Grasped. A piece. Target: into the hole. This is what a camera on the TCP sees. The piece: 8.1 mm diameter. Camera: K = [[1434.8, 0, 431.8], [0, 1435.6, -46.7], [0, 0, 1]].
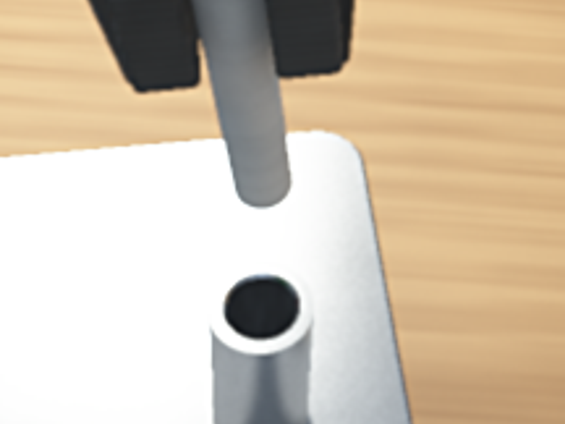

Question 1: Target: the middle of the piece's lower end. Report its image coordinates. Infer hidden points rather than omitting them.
(263, 186)
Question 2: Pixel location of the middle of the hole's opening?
(261, 306)
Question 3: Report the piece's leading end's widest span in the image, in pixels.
47
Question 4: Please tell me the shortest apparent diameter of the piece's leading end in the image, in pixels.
42
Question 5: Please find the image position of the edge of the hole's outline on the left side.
(224, 306)
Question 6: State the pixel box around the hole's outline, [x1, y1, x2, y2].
[224, 275, 297, 338]
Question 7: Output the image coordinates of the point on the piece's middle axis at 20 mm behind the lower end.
(250, 110)
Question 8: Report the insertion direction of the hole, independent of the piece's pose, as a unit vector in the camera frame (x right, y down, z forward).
[-0.09, 0.72, 0.69]
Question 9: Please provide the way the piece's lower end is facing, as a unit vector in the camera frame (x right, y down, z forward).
[-0.01, 0.59, 0.81]
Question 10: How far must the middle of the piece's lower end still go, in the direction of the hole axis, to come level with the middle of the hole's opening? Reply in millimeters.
28.8 mm
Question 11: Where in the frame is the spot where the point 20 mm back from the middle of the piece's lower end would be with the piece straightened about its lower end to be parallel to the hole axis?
(265, 87)
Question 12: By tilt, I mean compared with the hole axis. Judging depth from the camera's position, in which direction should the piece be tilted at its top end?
Away from the camera's position
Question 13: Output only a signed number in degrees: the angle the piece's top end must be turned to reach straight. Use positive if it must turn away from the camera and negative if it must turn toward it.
10
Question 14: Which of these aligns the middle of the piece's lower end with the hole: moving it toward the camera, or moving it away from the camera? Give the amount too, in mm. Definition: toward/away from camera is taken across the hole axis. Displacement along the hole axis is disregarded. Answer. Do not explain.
0.1 mm toward
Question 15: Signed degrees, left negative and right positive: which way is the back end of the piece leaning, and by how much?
-5°
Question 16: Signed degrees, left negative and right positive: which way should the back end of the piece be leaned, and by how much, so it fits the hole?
+5°
